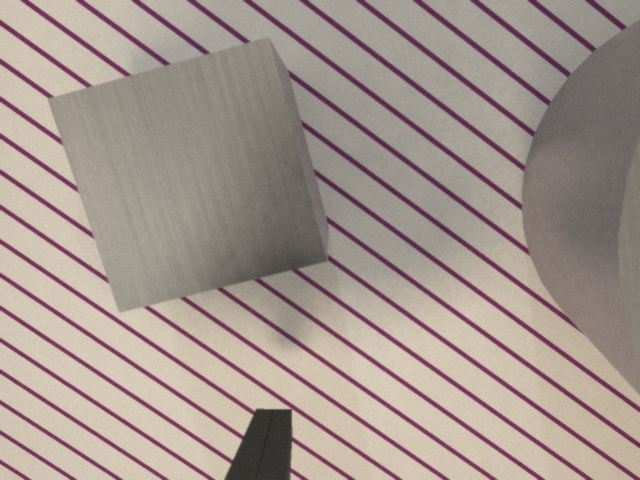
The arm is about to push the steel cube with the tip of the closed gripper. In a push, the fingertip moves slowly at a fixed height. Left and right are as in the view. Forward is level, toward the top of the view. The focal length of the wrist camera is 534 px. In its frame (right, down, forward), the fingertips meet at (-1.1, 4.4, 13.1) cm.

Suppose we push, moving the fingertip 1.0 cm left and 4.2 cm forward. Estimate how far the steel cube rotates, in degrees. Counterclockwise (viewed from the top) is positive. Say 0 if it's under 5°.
0

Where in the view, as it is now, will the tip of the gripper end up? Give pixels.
(228, 249)

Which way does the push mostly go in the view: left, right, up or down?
up

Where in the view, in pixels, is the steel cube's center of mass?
(214, 175)
